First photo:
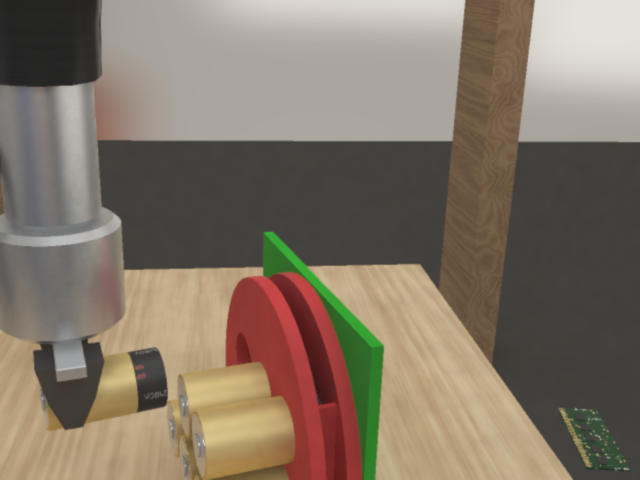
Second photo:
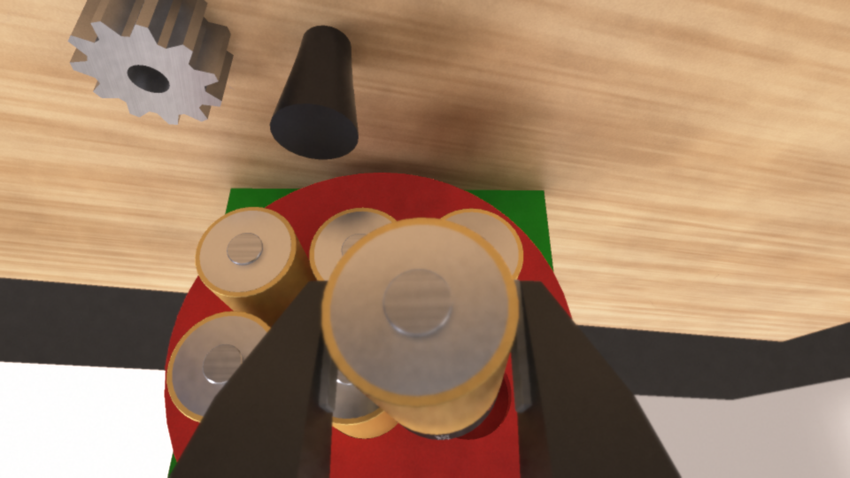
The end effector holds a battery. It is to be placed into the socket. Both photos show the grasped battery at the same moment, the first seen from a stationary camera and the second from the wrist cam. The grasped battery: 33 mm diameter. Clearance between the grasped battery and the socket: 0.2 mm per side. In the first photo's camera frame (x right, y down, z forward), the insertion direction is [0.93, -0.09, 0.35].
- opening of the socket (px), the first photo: [243, 360]
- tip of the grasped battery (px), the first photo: [160, 376]
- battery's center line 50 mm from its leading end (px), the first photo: [65, 395]
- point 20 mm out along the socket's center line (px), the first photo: [210, 365]
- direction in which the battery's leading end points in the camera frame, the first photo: [0.90, -0.12, 0.42]
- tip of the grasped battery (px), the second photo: [439, 376]
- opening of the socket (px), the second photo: [466, 391]
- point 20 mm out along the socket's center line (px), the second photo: [471, 381]
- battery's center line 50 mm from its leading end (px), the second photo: [423, 322]
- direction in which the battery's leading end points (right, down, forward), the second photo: [0.09, 0.45, 0.89]
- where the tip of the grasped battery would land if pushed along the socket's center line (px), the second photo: [436, 403]
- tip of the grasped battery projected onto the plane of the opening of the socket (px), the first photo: [249, 363]
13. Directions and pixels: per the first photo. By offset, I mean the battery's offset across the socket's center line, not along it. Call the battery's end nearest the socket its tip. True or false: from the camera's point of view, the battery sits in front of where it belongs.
True
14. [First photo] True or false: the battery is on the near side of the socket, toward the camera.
True
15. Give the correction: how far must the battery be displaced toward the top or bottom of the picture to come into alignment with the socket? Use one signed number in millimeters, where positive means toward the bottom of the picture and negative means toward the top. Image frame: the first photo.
-1.9 mm
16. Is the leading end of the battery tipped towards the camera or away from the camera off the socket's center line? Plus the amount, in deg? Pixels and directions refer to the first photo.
away, 4°
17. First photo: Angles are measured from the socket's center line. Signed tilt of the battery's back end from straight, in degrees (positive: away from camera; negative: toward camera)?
-4°
